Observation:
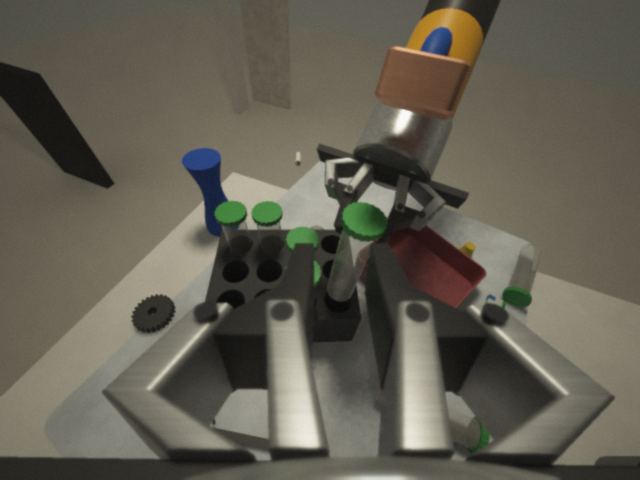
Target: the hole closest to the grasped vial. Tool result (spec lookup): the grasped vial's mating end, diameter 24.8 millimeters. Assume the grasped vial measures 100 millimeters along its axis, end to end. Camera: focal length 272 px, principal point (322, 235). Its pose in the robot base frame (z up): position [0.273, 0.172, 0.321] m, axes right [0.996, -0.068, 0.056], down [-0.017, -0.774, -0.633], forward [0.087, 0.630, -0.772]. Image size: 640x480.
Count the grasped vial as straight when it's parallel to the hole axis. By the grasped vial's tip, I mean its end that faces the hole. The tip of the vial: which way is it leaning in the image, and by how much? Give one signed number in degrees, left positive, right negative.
4°
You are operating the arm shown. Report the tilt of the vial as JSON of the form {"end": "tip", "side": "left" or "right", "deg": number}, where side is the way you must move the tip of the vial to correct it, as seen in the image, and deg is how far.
{"end": "tip", "side": "right", "deg": 4}
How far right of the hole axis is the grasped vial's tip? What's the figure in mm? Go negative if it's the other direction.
-0.6
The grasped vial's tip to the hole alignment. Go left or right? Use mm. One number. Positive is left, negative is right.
-0.6
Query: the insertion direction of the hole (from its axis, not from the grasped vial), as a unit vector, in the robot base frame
[0.00, 0.00, -1.00]
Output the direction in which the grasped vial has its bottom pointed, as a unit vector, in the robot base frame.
[-0.07, 0.00, -1.00]
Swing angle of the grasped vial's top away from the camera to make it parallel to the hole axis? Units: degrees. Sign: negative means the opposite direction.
-1
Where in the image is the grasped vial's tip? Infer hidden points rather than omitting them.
(339, 289)
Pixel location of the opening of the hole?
(337, 299)
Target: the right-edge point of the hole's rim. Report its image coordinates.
(351, 303)
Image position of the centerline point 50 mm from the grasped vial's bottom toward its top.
(350, 259)
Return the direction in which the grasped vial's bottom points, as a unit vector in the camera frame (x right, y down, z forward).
[-0.12, 0.63, 0.76]
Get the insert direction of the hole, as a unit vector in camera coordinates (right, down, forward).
[-0.06, 0.63, 0.77]
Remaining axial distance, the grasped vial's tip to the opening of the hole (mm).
24.3 mm
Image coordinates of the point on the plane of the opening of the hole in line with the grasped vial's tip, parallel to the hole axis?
(337, 301)
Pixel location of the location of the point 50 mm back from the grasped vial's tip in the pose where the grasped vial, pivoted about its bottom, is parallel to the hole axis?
(346, 259)
